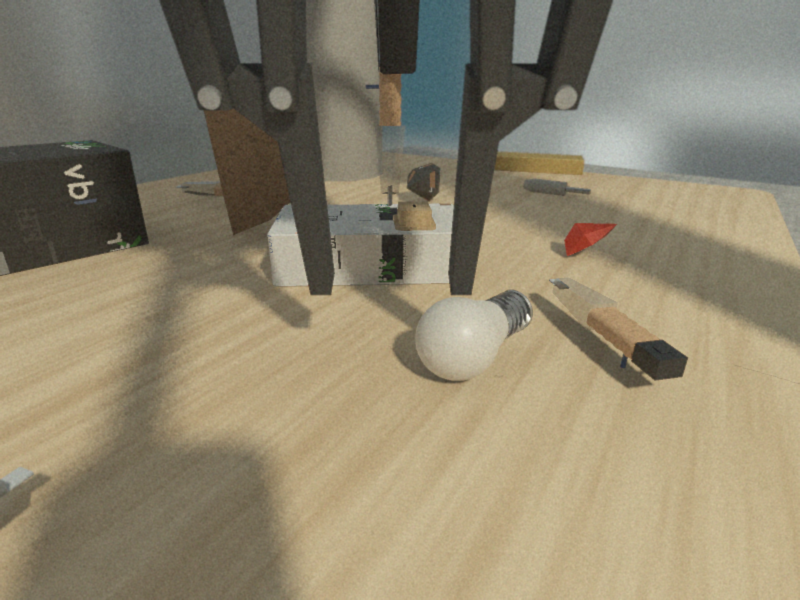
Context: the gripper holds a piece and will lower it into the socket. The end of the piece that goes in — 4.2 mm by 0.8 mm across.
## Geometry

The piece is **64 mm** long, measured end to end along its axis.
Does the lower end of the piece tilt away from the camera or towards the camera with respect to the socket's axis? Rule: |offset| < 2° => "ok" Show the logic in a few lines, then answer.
If it were straight, the piece would be seen about 76° from end-on
It's seen about 80° from end-on
Its top leans 80 - 76 = 4° away from the camera, so its lower end points towards the camera
Answer: towards
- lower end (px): [390, 205]
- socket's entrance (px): [414, 206]
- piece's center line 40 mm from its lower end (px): [390, 103]
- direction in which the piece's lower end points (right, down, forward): [-0.01, 0.93, 0.36]
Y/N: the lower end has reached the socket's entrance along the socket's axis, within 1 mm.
yes
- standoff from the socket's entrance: 0.3 mm
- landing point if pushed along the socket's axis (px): [390, 206]
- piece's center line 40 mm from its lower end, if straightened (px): [390, 103]
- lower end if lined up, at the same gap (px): [414, 205]
